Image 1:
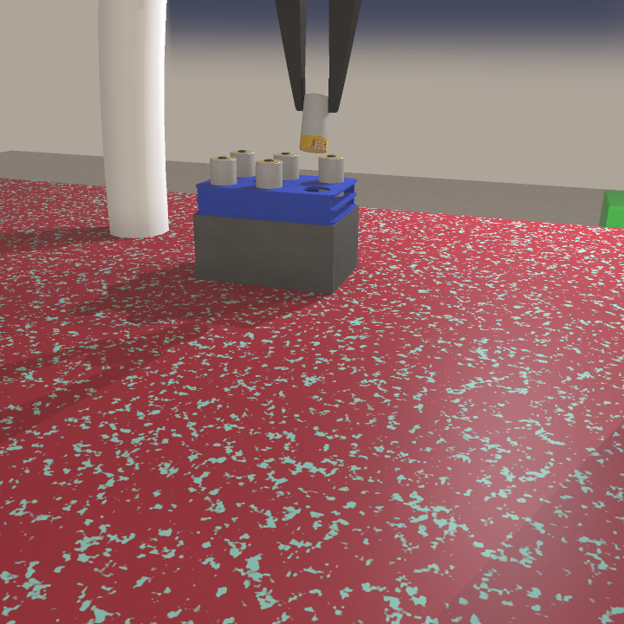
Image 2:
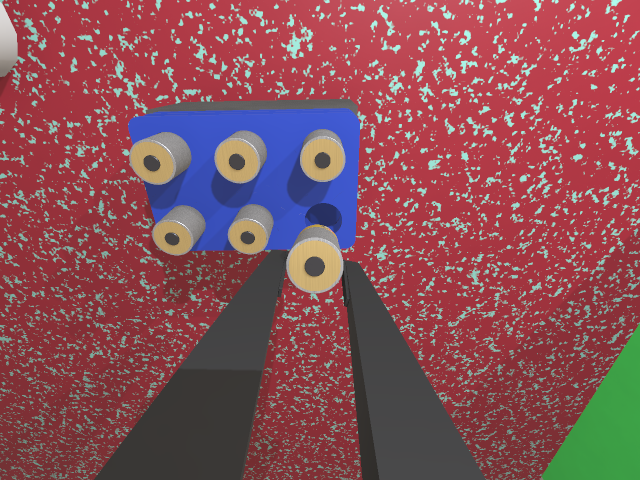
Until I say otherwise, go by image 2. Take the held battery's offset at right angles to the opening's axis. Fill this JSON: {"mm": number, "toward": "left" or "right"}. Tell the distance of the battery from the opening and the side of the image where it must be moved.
{"mm": 4.1, "toward": "right"}

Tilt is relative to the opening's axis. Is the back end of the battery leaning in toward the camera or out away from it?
toward

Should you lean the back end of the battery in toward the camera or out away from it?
away
